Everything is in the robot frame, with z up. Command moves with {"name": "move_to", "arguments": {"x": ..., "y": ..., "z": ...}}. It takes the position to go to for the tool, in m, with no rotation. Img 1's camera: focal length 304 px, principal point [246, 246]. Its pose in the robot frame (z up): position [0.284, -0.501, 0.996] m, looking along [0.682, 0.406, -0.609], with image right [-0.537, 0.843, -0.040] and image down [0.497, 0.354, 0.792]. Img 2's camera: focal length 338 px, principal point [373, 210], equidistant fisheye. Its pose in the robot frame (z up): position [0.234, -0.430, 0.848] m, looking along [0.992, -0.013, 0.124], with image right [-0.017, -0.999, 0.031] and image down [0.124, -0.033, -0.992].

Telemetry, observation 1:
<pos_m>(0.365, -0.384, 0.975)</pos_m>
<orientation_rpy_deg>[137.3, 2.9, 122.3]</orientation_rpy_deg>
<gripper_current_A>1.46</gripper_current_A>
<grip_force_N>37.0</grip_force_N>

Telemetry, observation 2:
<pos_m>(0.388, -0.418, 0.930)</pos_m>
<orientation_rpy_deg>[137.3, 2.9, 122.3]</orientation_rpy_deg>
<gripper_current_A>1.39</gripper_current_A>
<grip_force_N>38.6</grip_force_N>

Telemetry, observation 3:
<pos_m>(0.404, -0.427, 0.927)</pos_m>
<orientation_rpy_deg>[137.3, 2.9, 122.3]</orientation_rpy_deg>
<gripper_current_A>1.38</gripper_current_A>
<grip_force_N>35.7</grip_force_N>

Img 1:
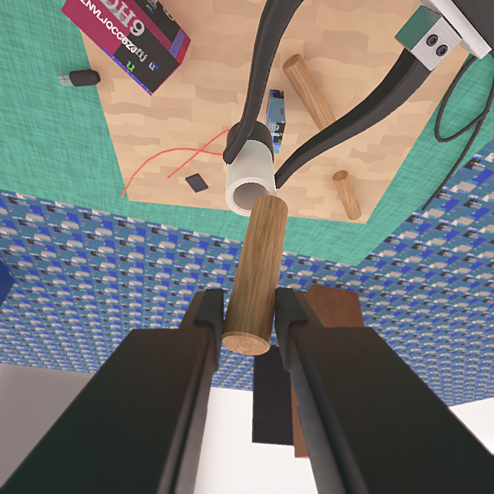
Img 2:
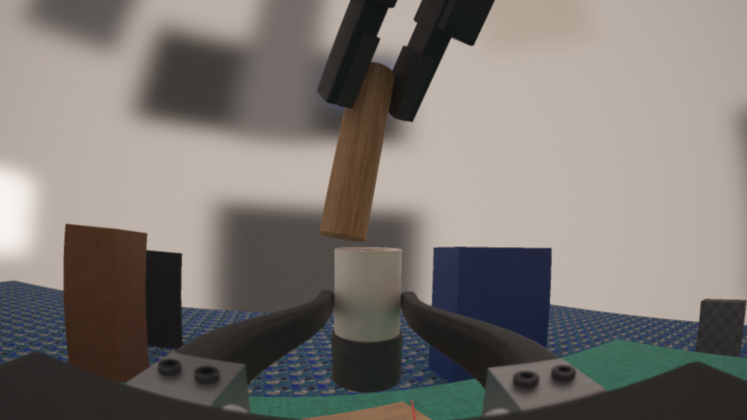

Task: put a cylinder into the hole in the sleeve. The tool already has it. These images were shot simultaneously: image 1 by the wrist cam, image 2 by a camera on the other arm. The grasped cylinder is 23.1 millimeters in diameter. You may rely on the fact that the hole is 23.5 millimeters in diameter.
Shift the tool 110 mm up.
{"name": "move_to", "arguments": {"x": 0.404, "y": -0.427, "z": 1.037}}

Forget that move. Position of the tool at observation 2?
(0.388, -0.418, 0.930)

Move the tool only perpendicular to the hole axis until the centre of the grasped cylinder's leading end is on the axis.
{"name": "move_to", "arguments": {"x": 0.407, "y": -0.440, "z": 0.927}}
